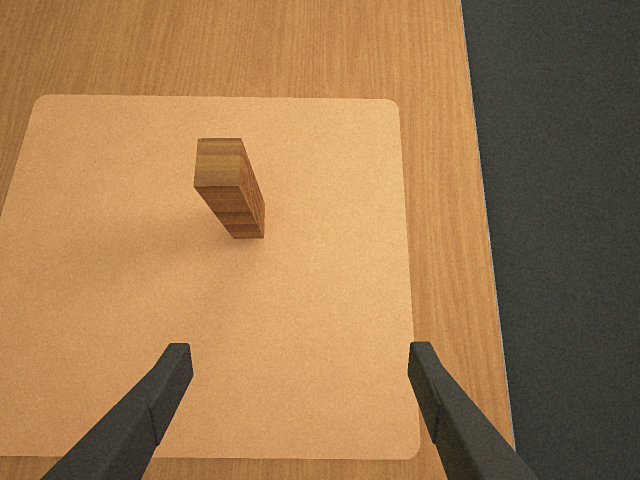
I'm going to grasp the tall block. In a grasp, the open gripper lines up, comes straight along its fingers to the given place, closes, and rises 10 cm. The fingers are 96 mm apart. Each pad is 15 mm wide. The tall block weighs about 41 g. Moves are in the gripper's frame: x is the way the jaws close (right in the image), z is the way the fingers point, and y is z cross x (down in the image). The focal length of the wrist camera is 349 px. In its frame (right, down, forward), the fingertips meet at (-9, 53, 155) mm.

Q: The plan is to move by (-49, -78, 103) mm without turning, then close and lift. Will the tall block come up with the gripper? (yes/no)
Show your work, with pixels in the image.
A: Open fingertips: (157, 158) and (304, 158)
Their height above the table: 63 mm
Way in: clear.
The fingers overlap it by 44 mm from their tips.
Width at the pads: 24 mm
Once gripped, the pads press on it head-on.
Weight: about 41 g
Center of mass: (236, 197)
The pads can hold that.
Answer: yes

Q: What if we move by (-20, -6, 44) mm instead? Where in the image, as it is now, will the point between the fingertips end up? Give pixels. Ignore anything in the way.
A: (268, 299)

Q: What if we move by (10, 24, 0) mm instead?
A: (323, 402)

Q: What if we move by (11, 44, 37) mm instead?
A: (324, 382)

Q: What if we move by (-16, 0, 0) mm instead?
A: (265, 359)

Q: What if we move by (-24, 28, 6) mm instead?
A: (252, 400)

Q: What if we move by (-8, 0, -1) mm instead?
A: (282, 361)

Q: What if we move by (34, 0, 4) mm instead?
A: (375, 353)

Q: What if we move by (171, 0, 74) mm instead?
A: (569, 285)
